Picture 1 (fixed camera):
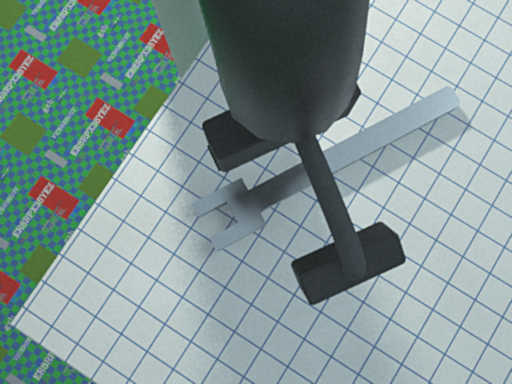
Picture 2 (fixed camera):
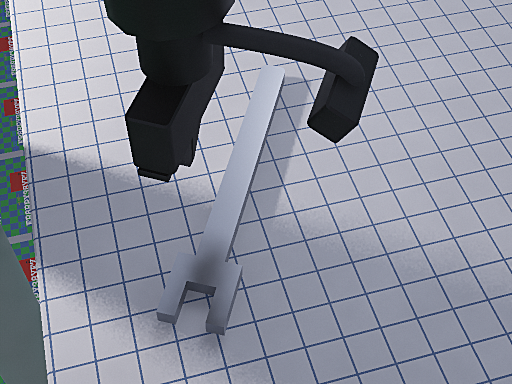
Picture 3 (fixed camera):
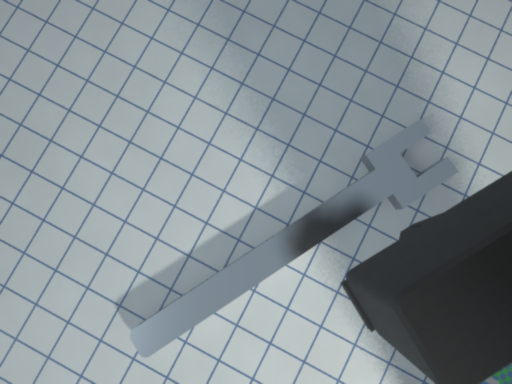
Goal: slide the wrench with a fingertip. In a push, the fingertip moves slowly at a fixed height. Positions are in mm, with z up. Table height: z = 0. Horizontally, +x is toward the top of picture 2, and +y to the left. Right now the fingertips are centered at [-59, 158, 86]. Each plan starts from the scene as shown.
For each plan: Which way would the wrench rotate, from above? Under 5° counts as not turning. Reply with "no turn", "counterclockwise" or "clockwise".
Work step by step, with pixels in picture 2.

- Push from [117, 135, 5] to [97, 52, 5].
Center of mass: [234, 191]
Path: [225, 81] to [308, 96]
Looking along the push, its line passes 135 mm left of the center of mass.
Pushing on the left turns it clockwise.
Answer: clockwise

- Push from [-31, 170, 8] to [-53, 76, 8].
Center of mass: [234, 191]
Path: [180, 195] to [289, 217]
Looking along the push, its line passes 16 mm right of the center of mass.
Pushing on the right turns it counterclockwise.
Answer: counterclockwise

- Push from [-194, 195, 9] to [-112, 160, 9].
Center of mass: [234, 191]
Path: [131, 372] to [186, 275]
The line of the push goes through the center of mass.
That leaves almost no lever to turn it.
Answer: no turn
